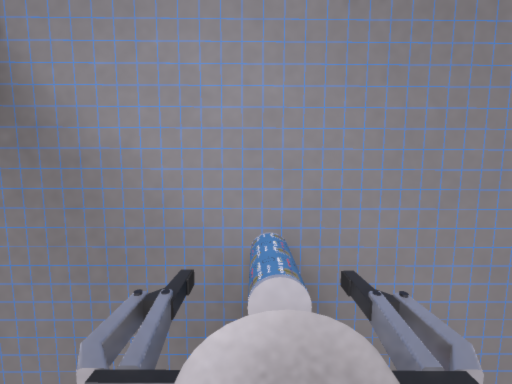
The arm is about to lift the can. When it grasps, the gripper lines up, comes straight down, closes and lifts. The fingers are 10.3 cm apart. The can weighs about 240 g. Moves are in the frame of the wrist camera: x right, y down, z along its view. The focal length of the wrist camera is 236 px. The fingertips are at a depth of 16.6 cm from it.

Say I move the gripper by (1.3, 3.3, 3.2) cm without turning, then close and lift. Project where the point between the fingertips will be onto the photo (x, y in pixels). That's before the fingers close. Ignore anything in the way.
(280, 303)

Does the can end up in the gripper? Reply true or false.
true
